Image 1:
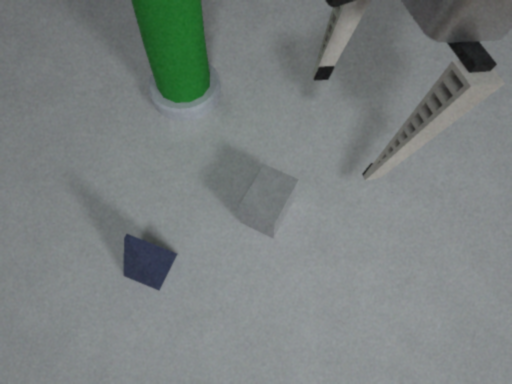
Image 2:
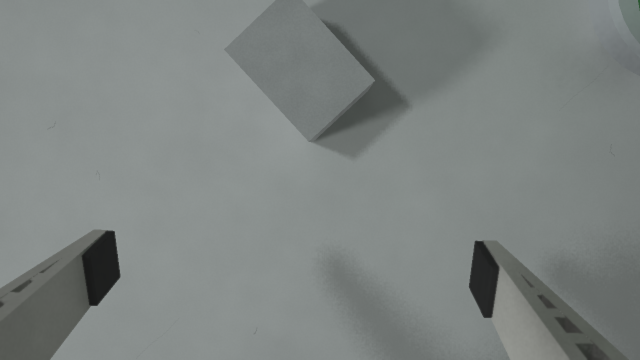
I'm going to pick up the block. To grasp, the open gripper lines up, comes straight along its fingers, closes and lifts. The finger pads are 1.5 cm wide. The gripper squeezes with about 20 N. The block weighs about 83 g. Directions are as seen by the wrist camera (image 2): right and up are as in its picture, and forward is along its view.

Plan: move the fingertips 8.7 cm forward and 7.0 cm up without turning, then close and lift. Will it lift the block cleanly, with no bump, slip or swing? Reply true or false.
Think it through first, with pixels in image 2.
Open fingertips: (194, 76) and (413, 80)
Their height above the table: 3.1 cm
Way in: clear.
The fingers overlap it by 1.4 cm from their tips.
Width at the pads: 6.3 cm
Once gripped, the pads press on it about 10° from head-on.
Weight: about 83 g
Center of mass: (302, 72)
The pads can hold that.
Answer: true

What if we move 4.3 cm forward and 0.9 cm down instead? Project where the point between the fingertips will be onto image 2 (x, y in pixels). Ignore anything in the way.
(299, 264)

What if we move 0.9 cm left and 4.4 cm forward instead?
(276, 240)

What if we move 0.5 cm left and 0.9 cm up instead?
(277, 227)
